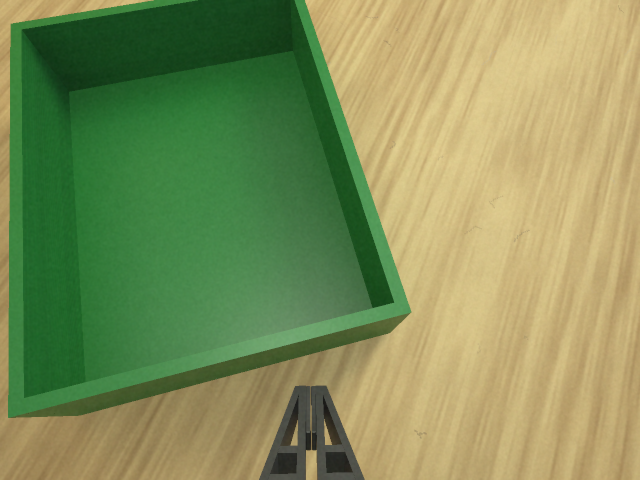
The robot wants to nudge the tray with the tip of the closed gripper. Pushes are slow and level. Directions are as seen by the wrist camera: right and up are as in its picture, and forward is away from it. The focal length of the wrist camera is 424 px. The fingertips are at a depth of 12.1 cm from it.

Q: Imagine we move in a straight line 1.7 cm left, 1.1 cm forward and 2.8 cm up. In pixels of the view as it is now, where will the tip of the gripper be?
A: (258, 292)

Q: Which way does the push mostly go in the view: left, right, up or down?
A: up

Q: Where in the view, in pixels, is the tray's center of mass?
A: (201, 184)

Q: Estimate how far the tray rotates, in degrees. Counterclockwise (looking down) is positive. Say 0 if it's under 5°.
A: 0
